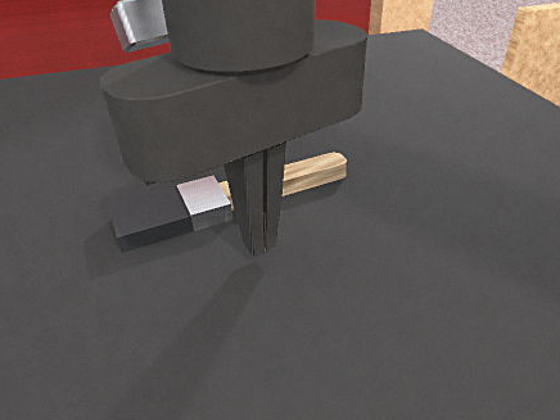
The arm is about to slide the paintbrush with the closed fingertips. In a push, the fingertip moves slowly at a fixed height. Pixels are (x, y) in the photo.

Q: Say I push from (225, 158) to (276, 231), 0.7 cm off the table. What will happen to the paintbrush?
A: It slides, and turns clockwise by about 45° (seen from above).
